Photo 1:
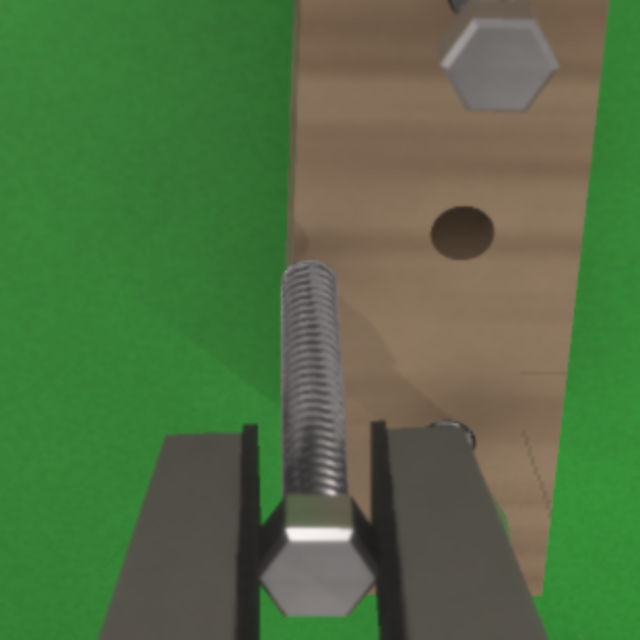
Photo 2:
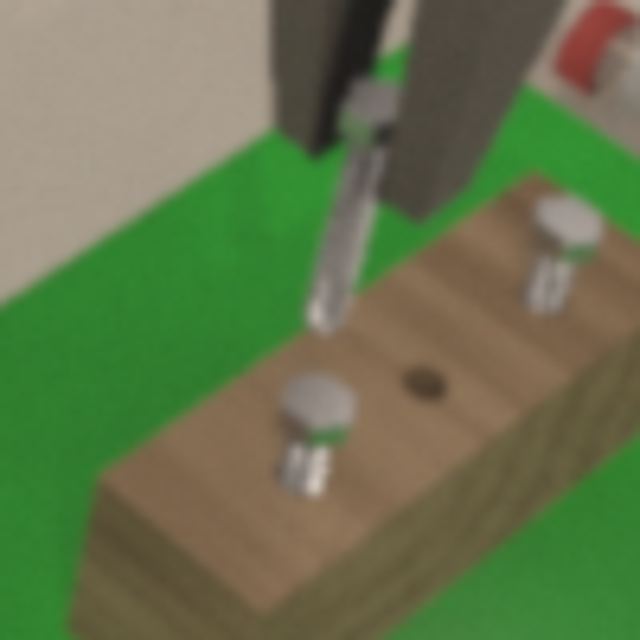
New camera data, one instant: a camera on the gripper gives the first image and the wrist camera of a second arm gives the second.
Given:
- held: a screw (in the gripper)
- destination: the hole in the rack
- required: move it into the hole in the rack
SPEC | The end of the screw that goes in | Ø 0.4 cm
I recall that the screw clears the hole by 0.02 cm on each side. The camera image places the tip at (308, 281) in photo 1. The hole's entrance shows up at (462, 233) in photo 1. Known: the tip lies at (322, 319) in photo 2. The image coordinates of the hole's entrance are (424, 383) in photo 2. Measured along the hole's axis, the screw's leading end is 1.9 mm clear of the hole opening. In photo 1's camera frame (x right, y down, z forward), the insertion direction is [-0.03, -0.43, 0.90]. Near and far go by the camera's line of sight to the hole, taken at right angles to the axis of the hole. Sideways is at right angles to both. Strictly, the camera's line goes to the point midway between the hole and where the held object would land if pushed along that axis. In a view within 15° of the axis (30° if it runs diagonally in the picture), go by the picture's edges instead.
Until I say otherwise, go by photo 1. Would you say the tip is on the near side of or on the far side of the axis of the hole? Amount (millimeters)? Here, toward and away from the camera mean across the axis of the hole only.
1.4 mm to the far side

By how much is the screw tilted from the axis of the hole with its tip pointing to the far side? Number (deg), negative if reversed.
0
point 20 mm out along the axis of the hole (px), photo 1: (494, 413)
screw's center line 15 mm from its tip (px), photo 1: (312, 418)
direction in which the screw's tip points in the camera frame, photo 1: [-0.03, -0.43, 0.90]
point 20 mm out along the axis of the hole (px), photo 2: (469, 235)
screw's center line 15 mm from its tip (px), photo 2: (352, 208)
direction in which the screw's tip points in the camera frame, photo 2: [-0.04, 0.75, 0.66]
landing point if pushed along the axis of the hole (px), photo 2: (319, 332)
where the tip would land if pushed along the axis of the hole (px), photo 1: (308, 266)
